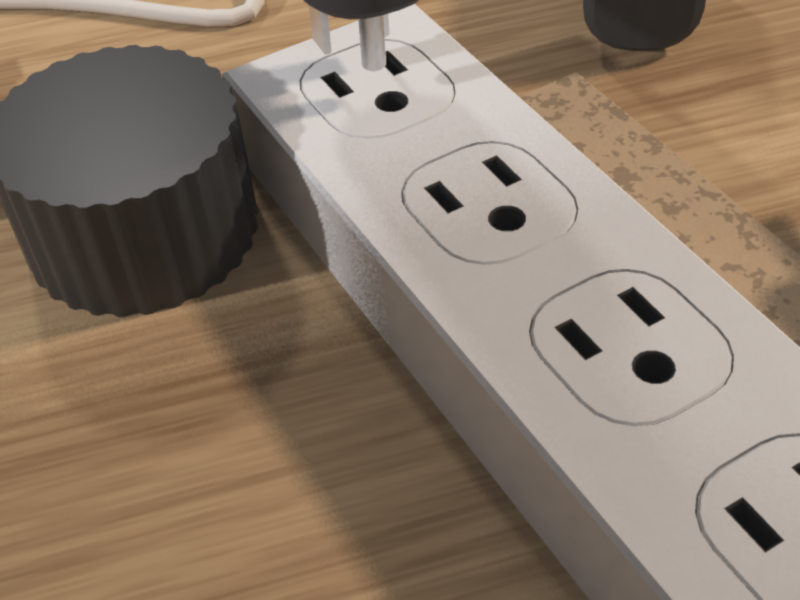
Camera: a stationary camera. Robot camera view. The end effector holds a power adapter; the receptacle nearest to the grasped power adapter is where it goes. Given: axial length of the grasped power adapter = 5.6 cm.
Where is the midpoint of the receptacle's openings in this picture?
(376, 86)

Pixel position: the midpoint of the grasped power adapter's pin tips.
(361, 51)

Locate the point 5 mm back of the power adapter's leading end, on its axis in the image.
(359, 29)

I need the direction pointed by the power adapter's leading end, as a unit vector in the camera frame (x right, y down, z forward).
[0.04, 0.70, 0.72]

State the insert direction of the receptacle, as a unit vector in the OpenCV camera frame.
[0.05, 0.67, 0.74]

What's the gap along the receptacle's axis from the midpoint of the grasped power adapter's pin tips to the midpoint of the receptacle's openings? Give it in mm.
7.2 mm

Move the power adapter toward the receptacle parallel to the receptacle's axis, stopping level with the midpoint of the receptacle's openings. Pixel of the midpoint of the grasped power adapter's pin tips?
(364, 80)

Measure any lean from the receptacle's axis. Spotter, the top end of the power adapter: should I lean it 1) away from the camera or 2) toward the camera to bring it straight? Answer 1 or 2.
2

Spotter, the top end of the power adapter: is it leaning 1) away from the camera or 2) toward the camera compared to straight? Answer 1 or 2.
1

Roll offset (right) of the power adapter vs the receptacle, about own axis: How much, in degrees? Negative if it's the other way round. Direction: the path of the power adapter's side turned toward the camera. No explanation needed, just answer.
-5

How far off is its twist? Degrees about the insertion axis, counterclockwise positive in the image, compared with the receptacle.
-5

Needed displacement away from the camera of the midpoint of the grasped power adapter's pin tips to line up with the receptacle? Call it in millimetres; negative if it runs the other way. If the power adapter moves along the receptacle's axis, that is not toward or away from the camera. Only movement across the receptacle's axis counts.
-2.3

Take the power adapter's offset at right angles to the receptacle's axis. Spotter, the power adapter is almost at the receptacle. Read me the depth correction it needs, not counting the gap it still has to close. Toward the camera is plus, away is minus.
+2.3 mm

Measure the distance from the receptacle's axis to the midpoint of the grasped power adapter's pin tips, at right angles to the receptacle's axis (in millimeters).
3.3
